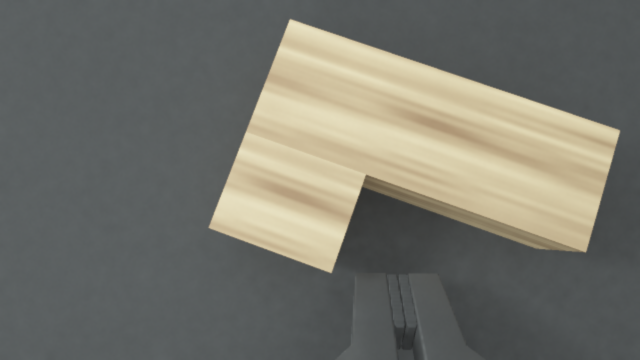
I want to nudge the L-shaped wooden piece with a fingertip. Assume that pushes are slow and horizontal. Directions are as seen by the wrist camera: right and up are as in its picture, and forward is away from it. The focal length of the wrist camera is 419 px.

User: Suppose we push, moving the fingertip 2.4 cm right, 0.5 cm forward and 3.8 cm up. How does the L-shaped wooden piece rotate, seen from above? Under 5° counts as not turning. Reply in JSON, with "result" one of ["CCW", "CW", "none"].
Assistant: {"result": "CCW"}

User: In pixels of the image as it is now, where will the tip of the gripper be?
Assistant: [482, 138]

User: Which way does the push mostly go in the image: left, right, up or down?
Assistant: up

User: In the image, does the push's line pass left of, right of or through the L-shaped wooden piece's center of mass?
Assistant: Right of it

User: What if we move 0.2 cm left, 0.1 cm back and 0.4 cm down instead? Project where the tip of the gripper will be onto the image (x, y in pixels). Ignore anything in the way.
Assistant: [389, 302]
